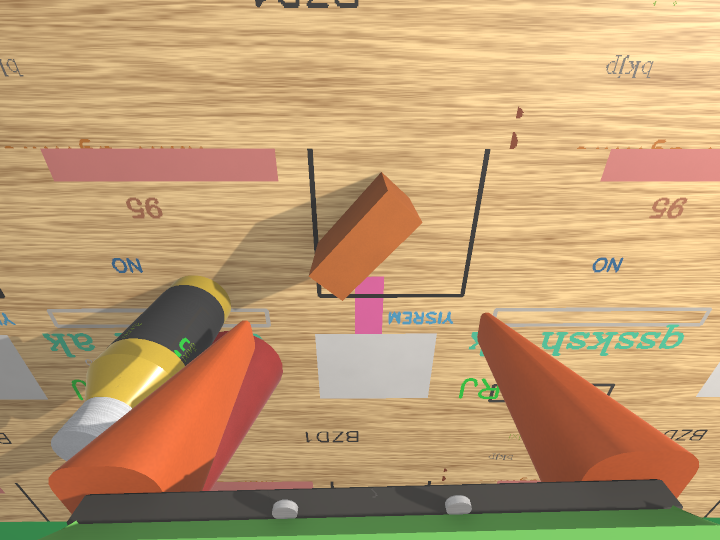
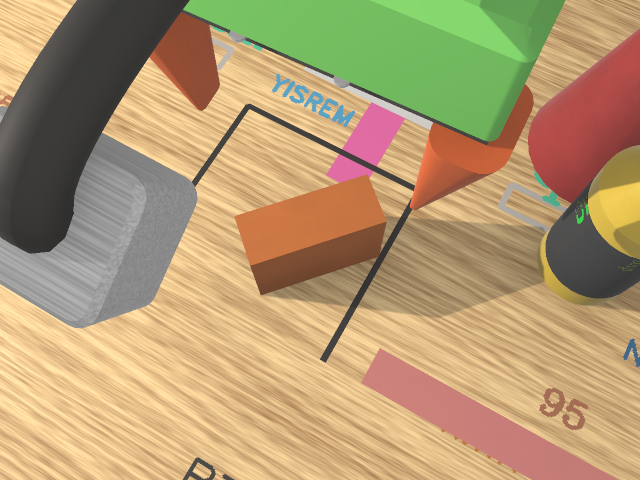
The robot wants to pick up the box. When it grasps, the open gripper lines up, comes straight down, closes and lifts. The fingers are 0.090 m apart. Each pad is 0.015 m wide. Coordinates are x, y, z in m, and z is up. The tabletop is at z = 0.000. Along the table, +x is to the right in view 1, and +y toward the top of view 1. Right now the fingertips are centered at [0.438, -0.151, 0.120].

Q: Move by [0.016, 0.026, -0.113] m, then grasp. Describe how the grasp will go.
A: It's held firmly, and lifts cleanly.

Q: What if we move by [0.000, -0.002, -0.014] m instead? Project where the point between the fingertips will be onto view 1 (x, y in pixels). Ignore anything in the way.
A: [364, 314]

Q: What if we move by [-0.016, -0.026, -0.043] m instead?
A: [334, 319]
